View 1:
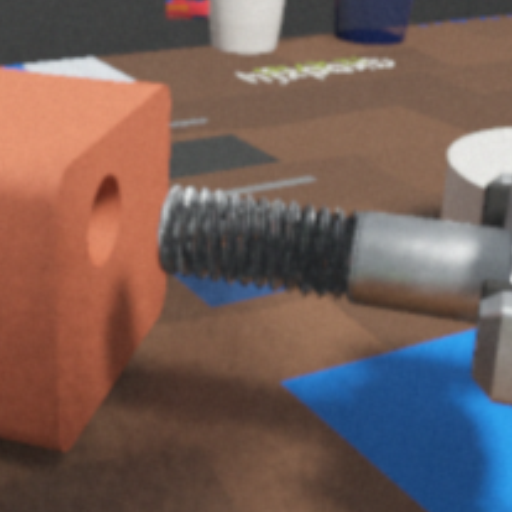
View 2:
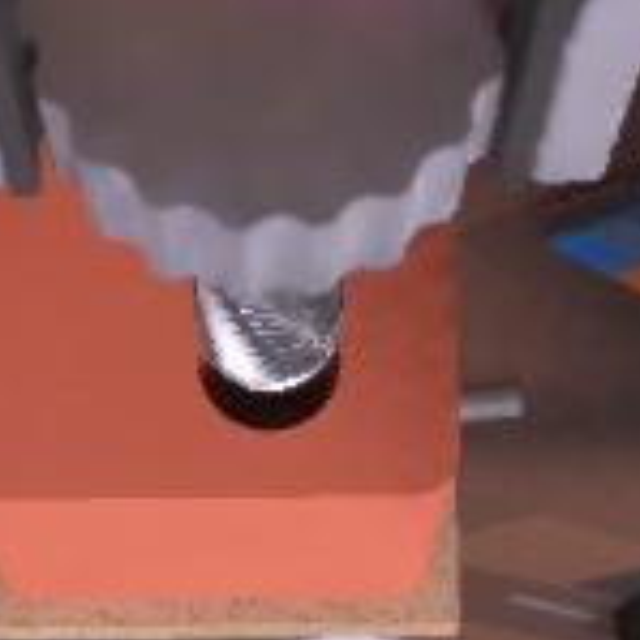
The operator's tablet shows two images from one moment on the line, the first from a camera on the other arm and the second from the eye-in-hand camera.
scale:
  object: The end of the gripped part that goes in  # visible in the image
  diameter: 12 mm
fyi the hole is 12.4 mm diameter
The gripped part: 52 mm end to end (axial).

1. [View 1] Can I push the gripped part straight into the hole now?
Yes. It's lined up and straight, so slide it straight in.
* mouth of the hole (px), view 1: [105, 219]
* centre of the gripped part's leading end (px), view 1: [168, 229]
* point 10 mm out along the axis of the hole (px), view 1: [177, 230]
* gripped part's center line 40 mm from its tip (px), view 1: [492, 277]
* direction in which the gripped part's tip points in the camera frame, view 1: [-0.94, -0.11, 0.31]
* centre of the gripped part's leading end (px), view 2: [268, 325]
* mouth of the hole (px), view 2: [269, 362]
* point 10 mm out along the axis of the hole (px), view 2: [268, 320]
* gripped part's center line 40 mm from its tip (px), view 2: [266, 94]
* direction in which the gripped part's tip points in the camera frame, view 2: [0.01, 0.19, 0.98]
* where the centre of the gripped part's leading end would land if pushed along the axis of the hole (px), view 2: [269, 362]
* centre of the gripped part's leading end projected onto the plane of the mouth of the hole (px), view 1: [105, 219]
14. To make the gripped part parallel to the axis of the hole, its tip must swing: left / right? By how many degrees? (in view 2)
0°
